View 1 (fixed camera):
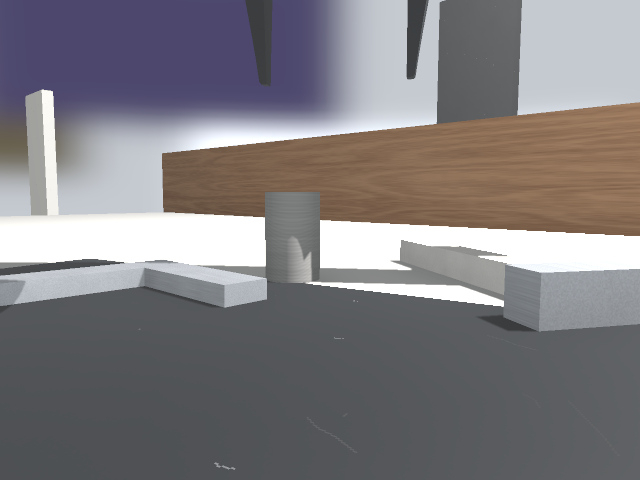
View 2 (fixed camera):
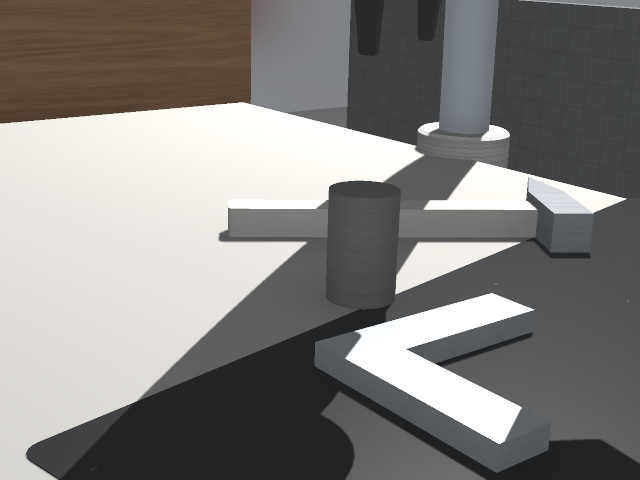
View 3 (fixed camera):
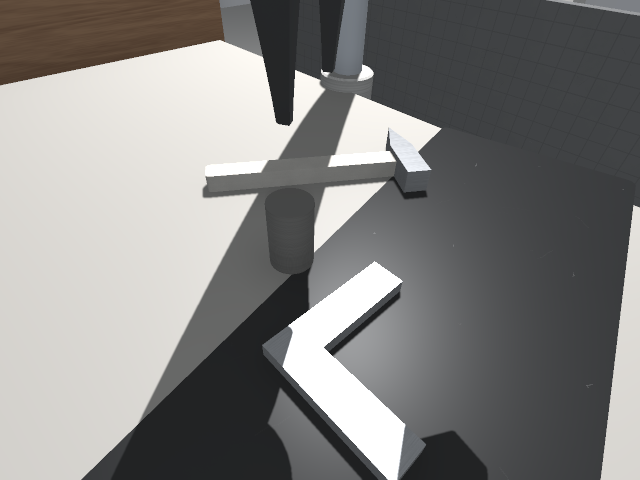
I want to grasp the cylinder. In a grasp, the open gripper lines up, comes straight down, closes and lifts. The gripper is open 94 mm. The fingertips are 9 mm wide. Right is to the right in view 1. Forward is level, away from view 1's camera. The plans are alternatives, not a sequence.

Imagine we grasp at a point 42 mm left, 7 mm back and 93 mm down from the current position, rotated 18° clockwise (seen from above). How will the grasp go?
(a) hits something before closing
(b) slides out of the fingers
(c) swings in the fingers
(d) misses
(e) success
b

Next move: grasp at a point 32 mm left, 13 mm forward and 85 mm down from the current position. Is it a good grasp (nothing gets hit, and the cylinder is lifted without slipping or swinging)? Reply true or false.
true

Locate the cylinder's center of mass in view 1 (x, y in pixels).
(292, 235)
